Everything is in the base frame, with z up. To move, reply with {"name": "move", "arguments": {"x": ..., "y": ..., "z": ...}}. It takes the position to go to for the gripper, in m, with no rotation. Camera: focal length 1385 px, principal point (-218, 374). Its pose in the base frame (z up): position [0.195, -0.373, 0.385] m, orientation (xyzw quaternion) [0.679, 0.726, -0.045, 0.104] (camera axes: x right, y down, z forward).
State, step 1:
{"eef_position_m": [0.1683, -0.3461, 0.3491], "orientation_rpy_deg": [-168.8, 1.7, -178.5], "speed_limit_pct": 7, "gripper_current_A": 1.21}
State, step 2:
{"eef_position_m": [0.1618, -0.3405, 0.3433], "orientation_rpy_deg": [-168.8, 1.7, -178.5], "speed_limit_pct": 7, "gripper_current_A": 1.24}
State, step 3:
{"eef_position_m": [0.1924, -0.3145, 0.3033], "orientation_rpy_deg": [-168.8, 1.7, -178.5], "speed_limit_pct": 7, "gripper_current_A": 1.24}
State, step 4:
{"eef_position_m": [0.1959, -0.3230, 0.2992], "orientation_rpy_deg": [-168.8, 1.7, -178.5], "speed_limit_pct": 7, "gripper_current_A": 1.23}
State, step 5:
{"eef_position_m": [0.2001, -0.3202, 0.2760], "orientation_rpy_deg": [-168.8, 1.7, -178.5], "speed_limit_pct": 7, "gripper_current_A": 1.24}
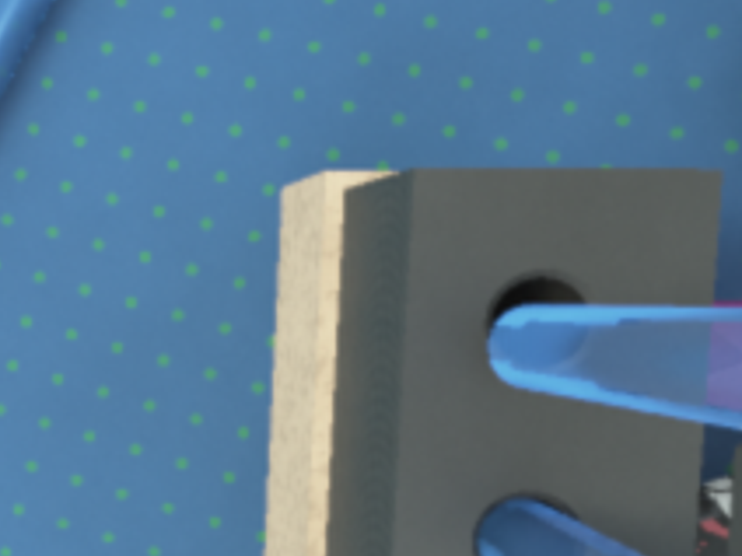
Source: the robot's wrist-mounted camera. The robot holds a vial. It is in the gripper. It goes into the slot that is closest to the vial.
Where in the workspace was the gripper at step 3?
[0.1924, -0.3145, 0.3033]
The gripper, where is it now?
[0.2001, -0.3202, 0.2760]
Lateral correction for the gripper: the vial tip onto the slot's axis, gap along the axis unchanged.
{"name": "move", "arguments": {"x": 0.1973, "y": -0.3182, "z": 0.2760}}
